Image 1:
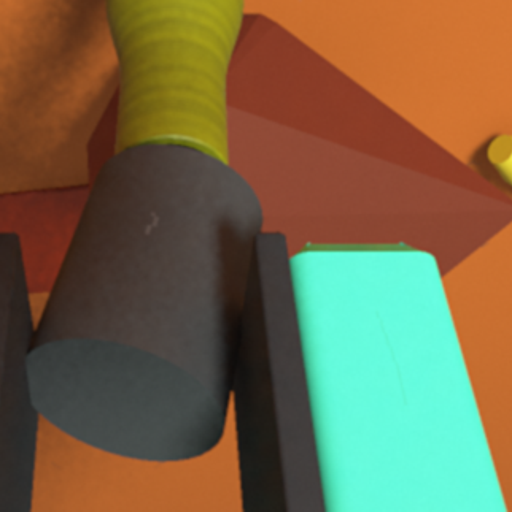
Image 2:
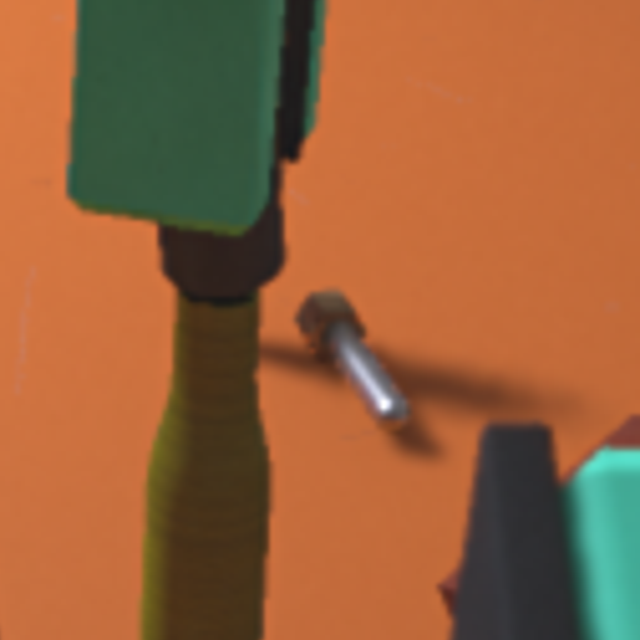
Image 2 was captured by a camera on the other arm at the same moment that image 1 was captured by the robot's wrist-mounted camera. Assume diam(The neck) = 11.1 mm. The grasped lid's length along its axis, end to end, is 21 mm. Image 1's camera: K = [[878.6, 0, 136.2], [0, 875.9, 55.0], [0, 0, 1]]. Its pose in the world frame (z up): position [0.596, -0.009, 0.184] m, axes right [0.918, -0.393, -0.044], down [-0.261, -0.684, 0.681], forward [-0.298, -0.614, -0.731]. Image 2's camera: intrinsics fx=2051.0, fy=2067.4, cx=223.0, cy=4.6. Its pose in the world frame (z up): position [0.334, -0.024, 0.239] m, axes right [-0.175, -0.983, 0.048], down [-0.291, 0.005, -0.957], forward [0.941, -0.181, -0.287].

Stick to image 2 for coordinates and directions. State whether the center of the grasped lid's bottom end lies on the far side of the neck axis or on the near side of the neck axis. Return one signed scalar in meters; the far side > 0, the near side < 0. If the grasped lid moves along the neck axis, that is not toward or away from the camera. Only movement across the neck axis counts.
0.001
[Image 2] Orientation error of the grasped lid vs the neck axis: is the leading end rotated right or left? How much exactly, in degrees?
7° right
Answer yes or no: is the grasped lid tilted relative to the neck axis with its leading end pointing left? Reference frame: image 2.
No
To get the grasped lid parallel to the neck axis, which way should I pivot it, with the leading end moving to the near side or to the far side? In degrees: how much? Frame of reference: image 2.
11° to the near side
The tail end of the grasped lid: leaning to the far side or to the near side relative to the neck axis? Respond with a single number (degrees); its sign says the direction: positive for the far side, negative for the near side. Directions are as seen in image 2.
-11
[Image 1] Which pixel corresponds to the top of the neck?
(170, 174)
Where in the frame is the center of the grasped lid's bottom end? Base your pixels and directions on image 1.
(177, 205)
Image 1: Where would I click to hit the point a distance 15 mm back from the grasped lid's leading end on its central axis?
(138, 341)
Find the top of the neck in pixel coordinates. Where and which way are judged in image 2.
(219, 288)
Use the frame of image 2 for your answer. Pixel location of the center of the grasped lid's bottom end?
(223, 262)
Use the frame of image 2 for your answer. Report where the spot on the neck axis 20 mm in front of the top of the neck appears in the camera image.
(226, 140)
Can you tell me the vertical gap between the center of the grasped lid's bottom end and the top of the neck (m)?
0.003
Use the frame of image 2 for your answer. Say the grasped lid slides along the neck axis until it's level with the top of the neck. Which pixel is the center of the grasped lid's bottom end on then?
(222, 287)
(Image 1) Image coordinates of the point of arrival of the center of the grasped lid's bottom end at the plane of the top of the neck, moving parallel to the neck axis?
(177, 176)
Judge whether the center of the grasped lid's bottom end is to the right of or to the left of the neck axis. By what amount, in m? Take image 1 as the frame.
0.001 m right
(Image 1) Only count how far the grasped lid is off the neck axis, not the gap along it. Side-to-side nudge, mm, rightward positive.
-1 mm
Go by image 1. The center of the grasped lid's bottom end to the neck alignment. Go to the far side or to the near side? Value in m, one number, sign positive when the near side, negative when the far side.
0.000
